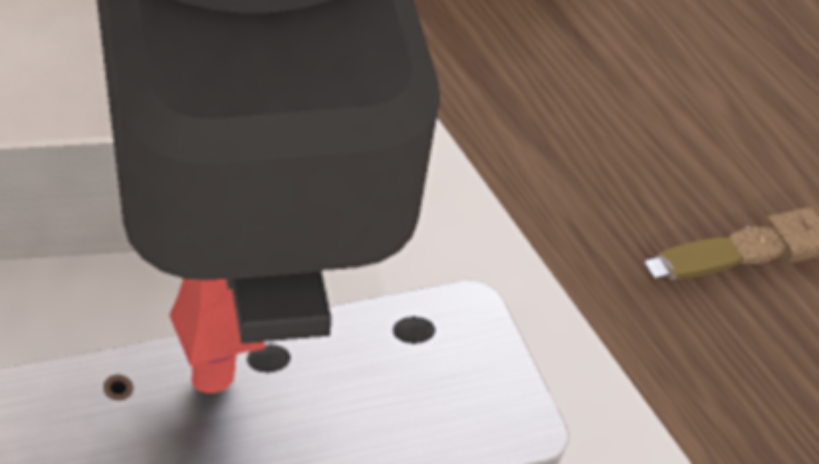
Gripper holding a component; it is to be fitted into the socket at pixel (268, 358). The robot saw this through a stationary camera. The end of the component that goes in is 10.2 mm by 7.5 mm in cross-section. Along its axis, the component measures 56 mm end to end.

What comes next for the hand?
Tilt the component's upper end 2.0° right and 3.6° to the near side, pivoting on its tip. Turn it 2.4° clockwise, as seen from its upper end. Shift the component 12 mm right and 9 mm to the far side. Then push it straight in.

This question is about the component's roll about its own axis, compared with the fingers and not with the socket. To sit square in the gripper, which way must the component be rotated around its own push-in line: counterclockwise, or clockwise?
It must be rotated clockwise, by 11.4 degrees.

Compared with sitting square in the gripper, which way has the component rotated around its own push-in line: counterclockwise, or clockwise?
It has rotated counterclockwise, by 11.4 degrees.

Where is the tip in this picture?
[212, 379]

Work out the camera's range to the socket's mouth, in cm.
40.2 cm

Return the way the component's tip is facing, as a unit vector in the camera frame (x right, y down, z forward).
[-0.01, 0.76, 0.65]

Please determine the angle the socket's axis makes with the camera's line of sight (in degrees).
34.8

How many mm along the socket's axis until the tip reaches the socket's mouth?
2 mm

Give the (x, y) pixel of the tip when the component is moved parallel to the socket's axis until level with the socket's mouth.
[212, 383]

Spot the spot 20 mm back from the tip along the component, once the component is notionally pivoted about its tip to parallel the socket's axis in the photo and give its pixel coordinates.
[219, 327]
